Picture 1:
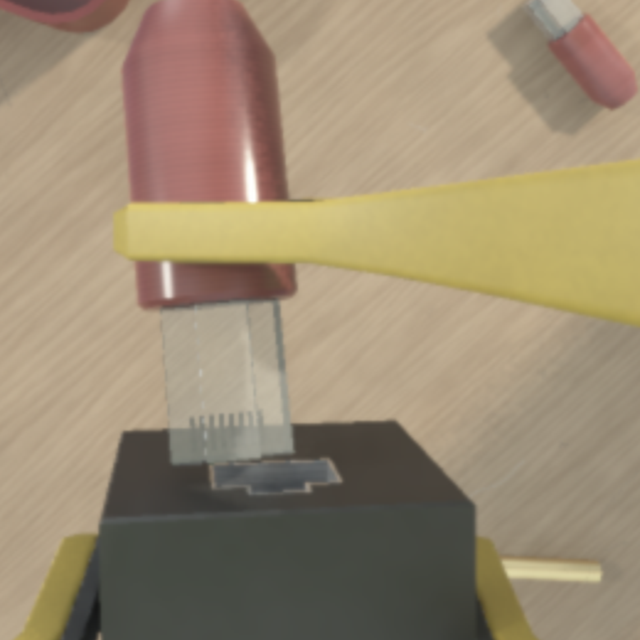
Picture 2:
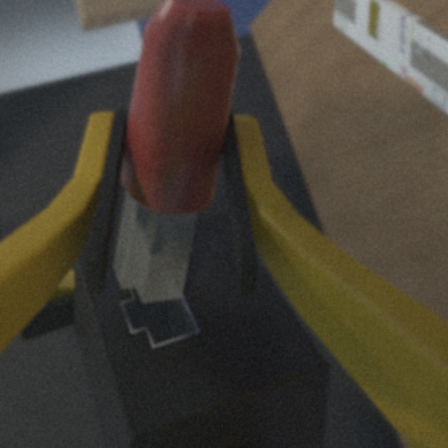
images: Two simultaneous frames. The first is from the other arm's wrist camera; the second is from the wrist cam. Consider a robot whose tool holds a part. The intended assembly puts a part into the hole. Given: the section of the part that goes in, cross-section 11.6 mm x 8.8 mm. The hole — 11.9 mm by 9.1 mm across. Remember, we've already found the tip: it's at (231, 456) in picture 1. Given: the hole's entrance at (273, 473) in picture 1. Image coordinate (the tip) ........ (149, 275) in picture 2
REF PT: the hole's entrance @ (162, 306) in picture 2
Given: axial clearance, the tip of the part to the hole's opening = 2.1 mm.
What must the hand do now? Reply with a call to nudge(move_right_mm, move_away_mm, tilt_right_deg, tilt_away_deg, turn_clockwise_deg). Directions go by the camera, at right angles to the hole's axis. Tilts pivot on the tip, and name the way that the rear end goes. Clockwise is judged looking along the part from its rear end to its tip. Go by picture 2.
nudge(2.2, -3.7, -9, -7, 1)
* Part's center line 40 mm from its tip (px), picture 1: (199, 65)
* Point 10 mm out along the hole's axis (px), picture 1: (272, 373)
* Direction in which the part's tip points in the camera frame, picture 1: [0.09, 0.98, -0.15]
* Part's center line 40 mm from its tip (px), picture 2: (191, 37)
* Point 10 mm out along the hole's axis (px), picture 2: (163, 250)
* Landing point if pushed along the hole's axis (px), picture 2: (148, 286)
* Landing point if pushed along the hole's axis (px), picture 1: (231, 477)
